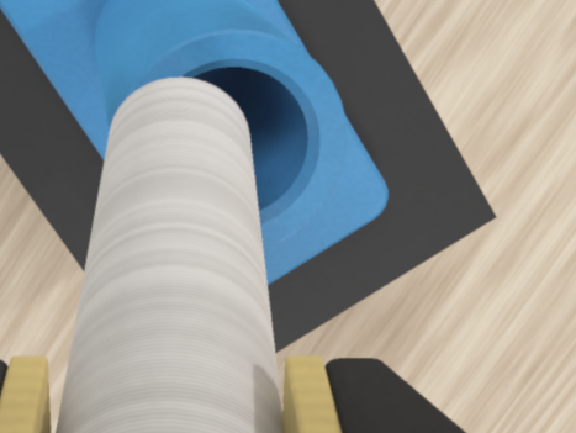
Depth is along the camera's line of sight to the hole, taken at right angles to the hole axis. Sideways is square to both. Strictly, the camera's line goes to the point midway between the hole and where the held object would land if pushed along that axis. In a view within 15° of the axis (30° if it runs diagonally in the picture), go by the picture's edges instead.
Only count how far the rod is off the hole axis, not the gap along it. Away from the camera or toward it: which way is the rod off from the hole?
toward

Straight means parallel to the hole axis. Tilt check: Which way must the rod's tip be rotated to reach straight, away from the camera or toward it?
The tip must be rotated 5.1° away from the camera.

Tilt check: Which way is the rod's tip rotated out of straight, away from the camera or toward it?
The tip is rotated 5.1° toward the camera.

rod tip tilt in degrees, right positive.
10.6

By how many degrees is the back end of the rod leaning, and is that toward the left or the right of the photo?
10.6°, toward the left.

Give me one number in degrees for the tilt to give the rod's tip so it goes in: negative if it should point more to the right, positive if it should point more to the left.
+10.6°

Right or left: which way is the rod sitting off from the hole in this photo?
left
